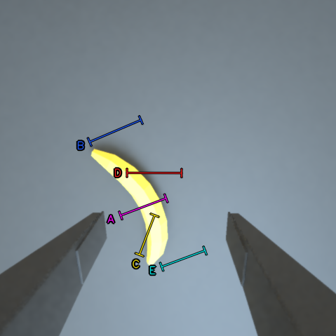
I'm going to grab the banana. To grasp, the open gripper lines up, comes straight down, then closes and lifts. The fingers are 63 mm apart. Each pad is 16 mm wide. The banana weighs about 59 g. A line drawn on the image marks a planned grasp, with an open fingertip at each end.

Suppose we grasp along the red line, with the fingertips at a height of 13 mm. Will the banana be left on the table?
Yes.
